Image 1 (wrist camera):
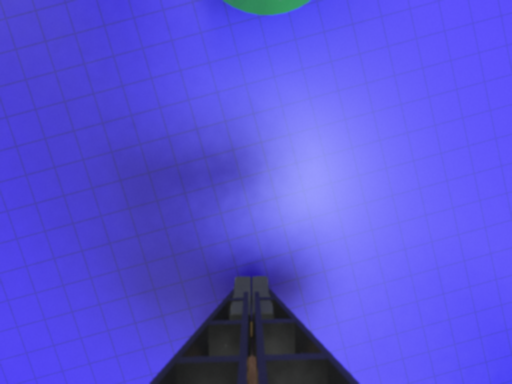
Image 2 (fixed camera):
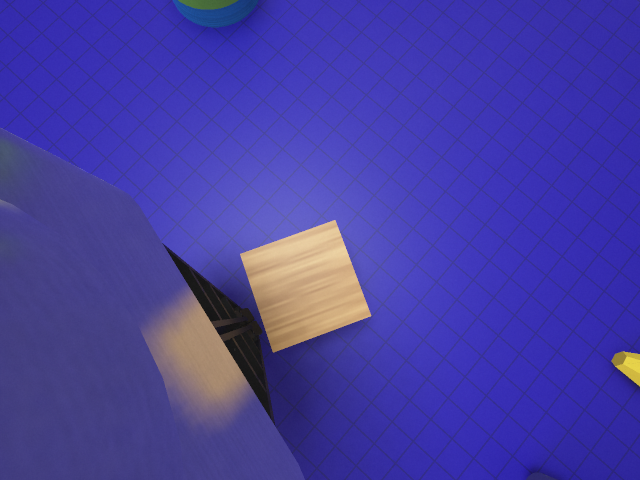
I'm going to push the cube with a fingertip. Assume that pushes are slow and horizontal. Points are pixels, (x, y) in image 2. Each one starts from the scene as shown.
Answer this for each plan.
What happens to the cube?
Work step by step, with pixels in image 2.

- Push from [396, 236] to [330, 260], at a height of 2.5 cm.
Center of mass: [306, 285]
Looking along the push, its line passes 0.8 cm right of the center of mass.
Pushing on the right turns it counterclockwise.
Answer: It slides, and turns counterclockwise by about 15° (seen from above).

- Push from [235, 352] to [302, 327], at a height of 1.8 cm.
Center of mass: [306, 285]
Looking along the push, its line passes 1.9 cm right of the center of mass.
Pushing on the right turns it counterclockwise.
Answer: It slides, and turns counterclockwise by about 25° (seen from above).

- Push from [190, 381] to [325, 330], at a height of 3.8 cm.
Center of mass: [306, 285]
Looking along the push, its line passes 2.3 cm right of the center of mass.
Pushing on the right turns it counterclockwise.
Answer: It slides, and turns counterclockwise by about 45° (seen from above).

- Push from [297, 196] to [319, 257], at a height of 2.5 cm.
Center of mass: [306, 285]
Looking along the push, its line passes 1.1 cm left of the center of mass.
Pushing on the left turns it clockwise.
Answer: It slides, and turns clockwise by about 15° (seen from above).

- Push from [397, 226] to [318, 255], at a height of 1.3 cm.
Center of mass: [306, 285]
Looking along the push, its line passes 1.3 cm right of the center of mass.
Pushing on the right turns it counterclockwise.
Answer: It slides, and turns counterclockwise by about 20° (seen from above).
